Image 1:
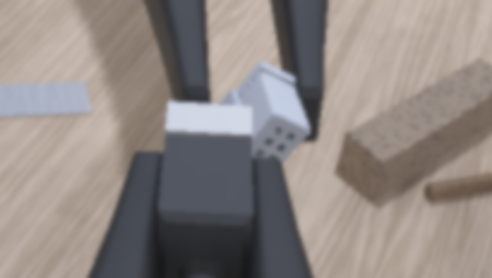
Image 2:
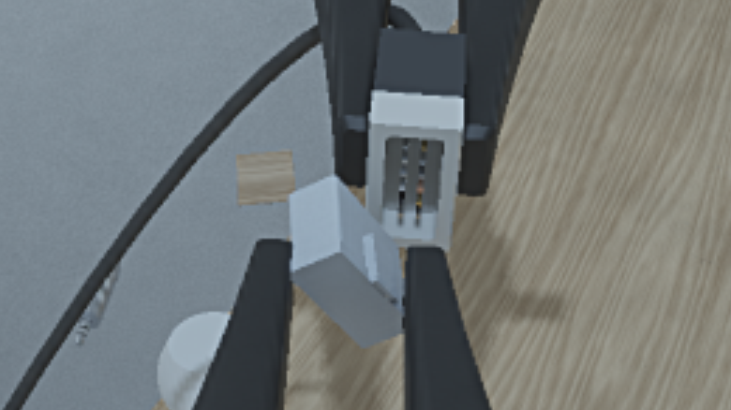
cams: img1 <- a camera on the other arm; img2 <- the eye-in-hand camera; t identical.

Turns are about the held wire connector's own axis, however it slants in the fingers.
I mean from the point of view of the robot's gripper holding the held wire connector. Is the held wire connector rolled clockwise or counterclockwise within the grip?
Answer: Counterclockwise
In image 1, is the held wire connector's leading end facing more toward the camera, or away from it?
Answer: Toward
